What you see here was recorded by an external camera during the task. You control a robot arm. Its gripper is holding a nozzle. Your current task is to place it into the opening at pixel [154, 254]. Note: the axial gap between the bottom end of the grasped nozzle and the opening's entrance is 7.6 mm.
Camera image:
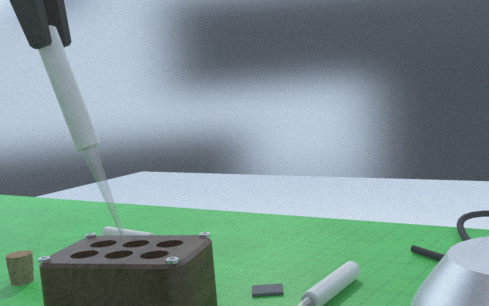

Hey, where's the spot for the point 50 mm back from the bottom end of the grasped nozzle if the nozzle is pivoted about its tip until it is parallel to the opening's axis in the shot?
[115, 148]
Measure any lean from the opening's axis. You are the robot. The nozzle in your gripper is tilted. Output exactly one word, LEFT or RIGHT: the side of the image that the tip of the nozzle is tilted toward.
RIGHT
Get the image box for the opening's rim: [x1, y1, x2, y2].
[139, 250, 168, 259]
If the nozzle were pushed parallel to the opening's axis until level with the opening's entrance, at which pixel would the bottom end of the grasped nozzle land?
[126, 256]
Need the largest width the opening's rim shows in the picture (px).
29 px
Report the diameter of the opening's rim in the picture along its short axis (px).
8 px
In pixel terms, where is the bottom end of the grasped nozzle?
[125, 242]
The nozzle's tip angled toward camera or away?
toward
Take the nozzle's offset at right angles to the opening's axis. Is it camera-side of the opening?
No.
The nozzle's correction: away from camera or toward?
Toward the camera.
